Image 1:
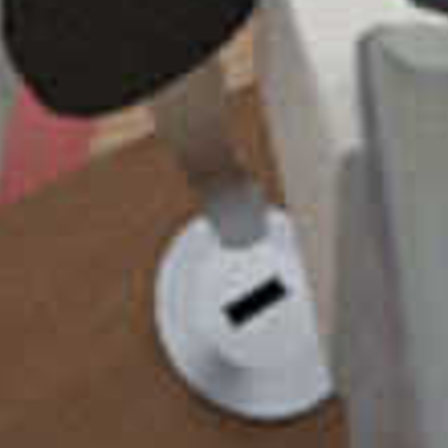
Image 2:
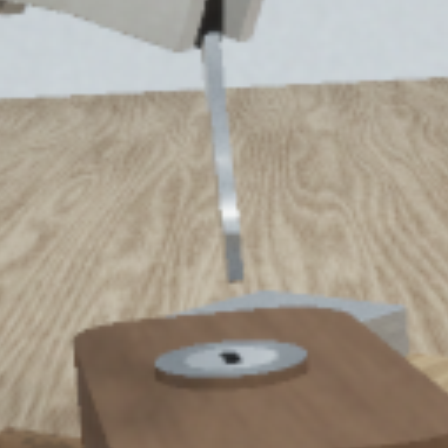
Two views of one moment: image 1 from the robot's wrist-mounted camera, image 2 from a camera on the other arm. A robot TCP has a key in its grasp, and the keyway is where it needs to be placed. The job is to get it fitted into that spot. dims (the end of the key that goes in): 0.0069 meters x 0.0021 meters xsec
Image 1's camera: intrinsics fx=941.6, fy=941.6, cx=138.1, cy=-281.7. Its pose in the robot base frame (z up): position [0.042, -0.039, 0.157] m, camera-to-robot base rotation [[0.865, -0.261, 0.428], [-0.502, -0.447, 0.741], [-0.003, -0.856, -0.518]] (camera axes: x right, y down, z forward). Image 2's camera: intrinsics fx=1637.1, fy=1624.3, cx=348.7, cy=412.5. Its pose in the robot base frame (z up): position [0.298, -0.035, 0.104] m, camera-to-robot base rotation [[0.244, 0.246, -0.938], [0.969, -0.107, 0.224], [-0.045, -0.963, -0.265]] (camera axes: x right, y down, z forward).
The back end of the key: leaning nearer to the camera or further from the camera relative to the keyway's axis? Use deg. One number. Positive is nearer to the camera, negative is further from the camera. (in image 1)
12
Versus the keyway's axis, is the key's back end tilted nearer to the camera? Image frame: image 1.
Yes
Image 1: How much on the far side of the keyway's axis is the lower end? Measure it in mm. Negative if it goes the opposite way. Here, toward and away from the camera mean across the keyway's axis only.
0.9
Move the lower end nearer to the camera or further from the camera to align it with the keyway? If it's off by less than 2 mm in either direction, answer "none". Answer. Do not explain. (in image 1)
none
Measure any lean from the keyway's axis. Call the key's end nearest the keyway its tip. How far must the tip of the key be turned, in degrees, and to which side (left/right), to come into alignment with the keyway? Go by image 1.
13 degrees, left
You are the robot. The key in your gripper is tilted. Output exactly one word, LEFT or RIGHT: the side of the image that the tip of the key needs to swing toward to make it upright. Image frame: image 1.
LEFT
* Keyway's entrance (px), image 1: (255, 301)
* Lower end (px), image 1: (253, 233)
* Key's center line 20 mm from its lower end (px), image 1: (210, 141)
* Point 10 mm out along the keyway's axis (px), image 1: (262, 248)
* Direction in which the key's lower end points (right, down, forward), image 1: [0.27, 0.74, 0.62]
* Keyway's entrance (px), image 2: (231, 358)
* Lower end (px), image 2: (235, 281)
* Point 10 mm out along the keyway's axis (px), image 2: (226, 287)
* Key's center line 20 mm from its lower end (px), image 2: (220, 138)
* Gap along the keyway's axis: 10.7 mm
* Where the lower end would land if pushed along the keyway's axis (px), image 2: (240, 356)
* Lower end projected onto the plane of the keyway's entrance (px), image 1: (247, 290)
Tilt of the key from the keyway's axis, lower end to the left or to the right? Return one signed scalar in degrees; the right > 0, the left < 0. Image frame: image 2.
2
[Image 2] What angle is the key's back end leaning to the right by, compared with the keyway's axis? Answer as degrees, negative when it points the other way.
-2
